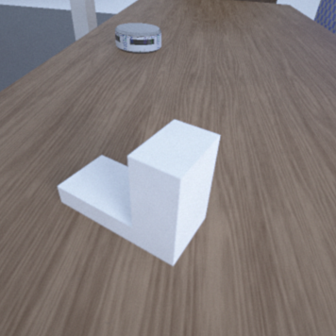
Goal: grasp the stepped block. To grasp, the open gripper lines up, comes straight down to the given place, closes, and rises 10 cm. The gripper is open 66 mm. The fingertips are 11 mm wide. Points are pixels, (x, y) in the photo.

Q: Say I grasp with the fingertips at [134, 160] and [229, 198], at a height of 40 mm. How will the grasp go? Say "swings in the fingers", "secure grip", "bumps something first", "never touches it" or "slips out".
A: secure grip
